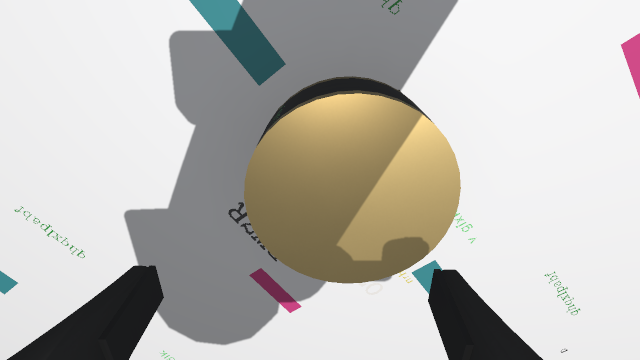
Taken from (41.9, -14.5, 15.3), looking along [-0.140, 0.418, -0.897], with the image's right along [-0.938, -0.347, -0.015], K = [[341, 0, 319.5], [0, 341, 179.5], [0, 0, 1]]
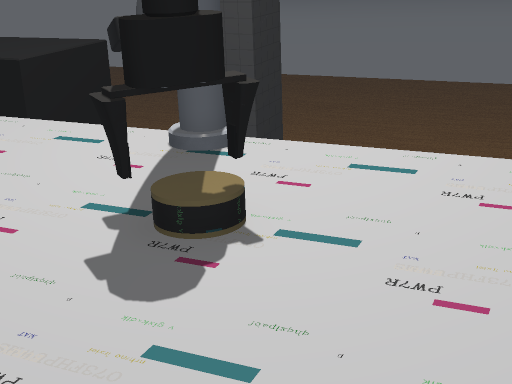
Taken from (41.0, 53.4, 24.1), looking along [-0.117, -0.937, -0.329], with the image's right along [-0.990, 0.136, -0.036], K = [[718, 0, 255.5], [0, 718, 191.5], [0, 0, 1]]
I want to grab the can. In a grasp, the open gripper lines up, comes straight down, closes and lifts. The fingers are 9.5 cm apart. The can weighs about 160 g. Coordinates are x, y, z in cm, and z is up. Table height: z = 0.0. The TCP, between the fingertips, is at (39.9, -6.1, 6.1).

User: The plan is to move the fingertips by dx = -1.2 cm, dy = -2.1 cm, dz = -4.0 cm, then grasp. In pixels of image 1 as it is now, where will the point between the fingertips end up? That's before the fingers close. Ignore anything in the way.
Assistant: (343, 190)

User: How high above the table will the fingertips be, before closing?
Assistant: 2.1 cm

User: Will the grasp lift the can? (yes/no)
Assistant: yes

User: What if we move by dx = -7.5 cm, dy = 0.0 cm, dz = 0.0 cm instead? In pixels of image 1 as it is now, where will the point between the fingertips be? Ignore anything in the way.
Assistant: (480, 336)

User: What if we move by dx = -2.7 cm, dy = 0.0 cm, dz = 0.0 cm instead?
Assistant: (366, 303)

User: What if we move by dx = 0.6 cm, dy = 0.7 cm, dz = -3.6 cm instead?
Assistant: (284, 233)
